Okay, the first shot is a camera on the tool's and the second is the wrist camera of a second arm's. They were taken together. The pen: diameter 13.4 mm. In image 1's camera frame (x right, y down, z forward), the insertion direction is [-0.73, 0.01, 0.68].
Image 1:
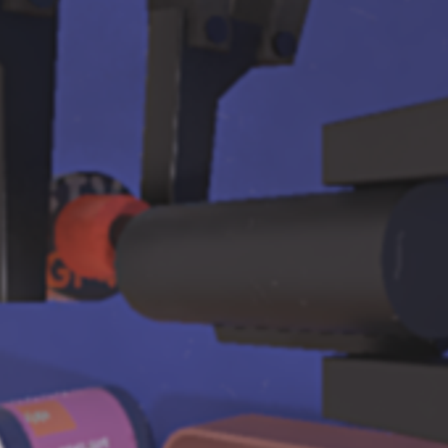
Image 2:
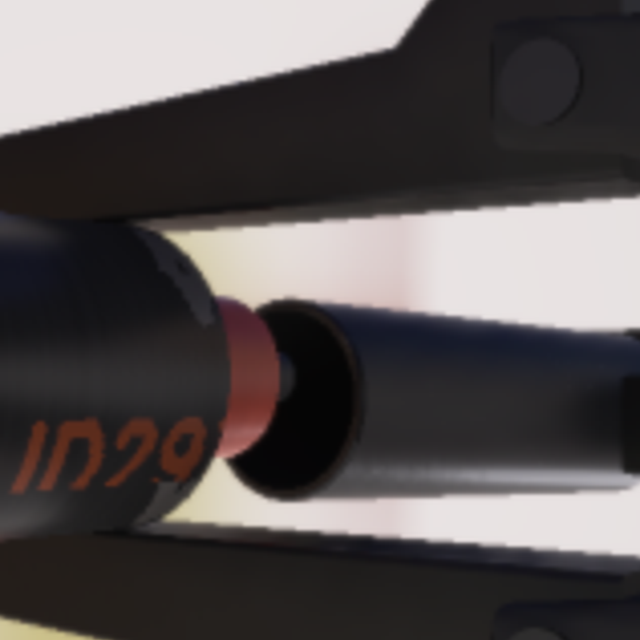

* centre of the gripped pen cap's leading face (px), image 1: (165, 264)
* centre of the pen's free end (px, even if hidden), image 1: (151, 233)
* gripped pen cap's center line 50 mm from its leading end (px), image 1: (415, 260)
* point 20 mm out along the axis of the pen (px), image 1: (234, 229)
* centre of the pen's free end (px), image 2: (274, 376)
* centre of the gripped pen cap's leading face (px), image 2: (282, 399)
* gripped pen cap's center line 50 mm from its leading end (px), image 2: (590, 412)
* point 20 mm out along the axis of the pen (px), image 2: (424, 376)
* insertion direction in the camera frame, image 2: [-0.72, 0.00, -0.70]
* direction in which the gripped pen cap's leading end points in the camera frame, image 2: [-0.72, -0.04, -0.70]
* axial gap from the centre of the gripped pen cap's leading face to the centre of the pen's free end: 6 mm
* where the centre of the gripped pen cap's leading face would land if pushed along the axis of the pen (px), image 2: (229, 400)
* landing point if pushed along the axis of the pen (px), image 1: (140, 264)

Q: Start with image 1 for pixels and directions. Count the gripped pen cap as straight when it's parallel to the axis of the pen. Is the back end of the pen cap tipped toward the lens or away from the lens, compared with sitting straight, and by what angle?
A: Toward the lens, 2°

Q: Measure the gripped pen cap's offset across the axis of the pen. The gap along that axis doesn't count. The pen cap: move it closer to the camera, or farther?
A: Farther

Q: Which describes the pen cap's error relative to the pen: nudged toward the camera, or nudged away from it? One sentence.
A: It's nudged toward the camera.
